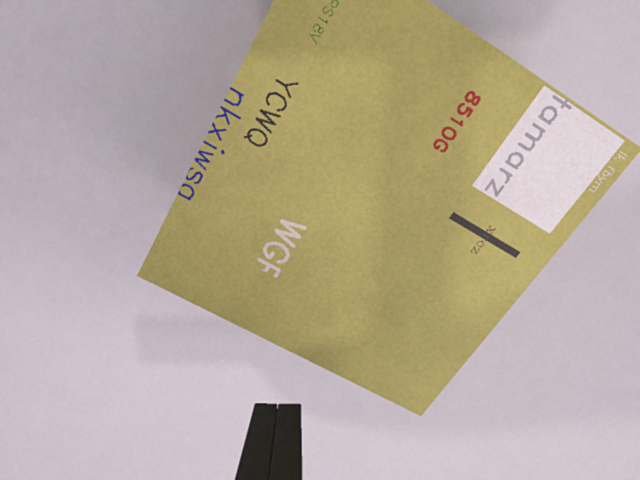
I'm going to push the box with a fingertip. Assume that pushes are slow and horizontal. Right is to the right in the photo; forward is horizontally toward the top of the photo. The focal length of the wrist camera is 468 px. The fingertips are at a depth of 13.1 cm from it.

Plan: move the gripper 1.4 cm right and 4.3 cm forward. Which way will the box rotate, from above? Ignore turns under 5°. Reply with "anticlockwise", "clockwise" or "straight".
straight

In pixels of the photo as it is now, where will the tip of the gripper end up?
[327, 285]
